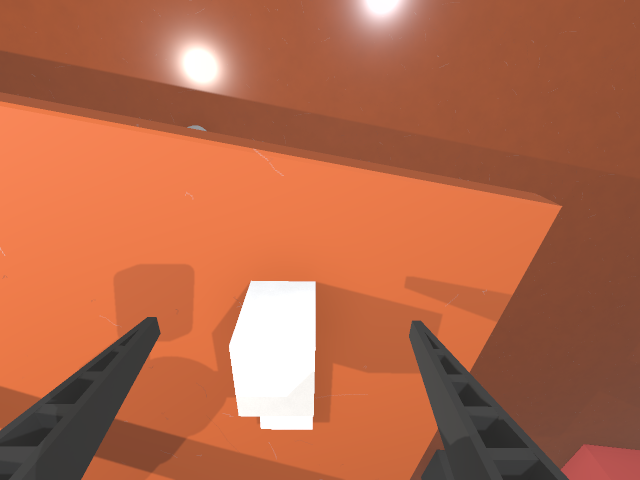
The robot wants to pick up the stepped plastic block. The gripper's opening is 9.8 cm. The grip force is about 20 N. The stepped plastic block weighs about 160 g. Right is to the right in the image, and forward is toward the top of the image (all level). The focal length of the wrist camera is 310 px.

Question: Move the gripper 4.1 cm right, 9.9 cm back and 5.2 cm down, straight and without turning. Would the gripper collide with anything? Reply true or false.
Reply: true
